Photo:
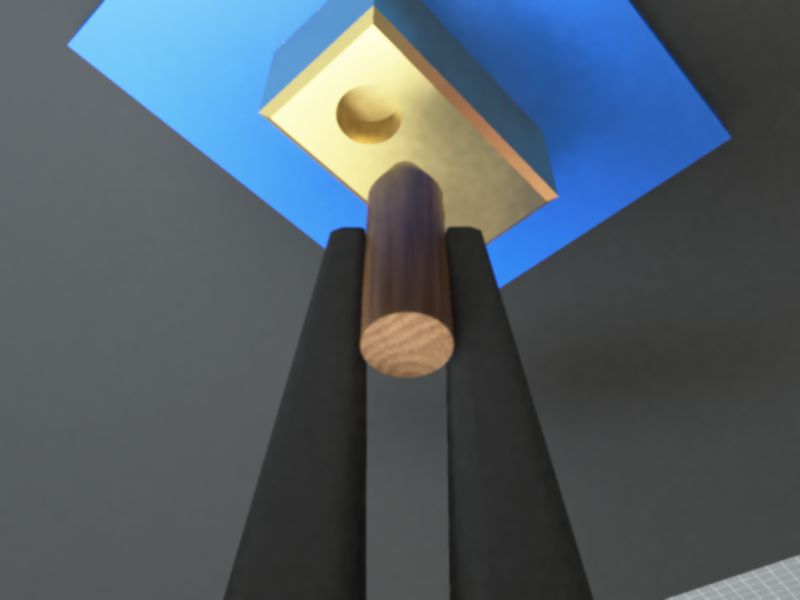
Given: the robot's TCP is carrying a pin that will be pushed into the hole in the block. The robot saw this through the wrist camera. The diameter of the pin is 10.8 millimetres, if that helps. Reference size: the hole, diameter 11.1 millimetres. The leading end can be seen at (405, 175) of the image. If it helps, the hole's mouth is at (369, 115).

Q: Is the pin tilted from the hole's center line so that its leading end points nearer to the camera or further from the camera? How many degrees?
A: 0°
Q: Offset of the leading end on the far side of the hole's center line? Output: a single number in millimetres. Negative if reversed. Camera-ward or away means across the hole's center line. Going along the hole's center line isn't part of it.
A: -0.8
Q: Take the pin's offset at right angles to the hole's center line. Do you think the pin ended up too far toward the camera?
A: Yes
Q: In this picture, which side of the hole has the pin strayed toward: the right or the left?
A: It has strayed toward the right.
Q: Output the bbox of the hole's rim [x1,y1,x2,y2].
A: [335, 84, 402, 144]
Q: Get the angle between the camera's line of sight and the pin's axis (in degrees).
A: 34
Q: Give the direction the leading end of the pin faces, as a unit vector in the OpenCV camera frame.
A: [0.00, -0.67, 0.74]
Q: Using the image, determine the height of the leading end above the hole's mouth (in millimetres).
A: 18.4
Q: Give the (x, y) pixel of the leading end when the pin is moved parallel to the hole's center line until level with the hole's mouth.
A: (404, 112)
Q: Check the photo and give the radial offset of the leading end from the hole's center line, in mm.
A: 5.9
